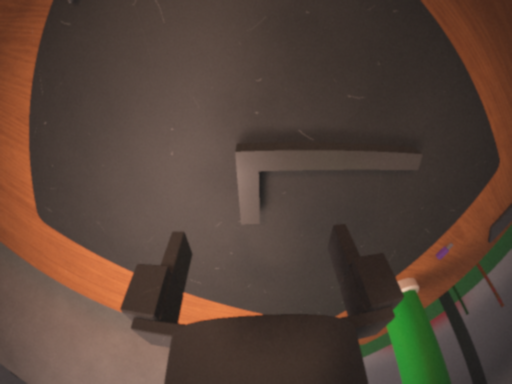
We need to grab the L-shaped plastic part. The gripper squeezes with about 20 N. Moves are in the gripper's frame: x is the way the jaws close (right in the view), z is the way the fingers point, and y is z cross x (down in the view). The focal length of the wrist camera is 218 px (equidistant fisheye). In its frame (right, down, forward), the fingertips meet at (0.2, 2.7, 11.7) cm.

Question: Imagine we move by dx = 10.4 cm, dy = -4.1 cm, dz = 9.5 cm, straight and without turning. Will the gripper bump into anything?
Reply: Yes

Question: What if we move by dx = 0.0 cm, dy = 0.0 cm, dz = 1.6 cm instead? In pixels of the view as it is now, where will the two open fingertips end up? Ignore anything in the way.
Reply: (194, 224) and (322, 218)

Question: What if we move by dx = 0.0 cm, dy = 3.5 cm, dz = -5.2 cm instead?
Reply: (191, 350) and (336, 344)

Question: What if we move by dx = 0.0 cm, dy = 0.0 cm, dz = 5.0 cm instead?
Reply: (203, 193) and (310, 188)

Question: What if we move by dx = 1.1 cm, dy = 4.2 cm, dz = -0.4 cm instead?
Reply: (218, 287) and (333, 280)
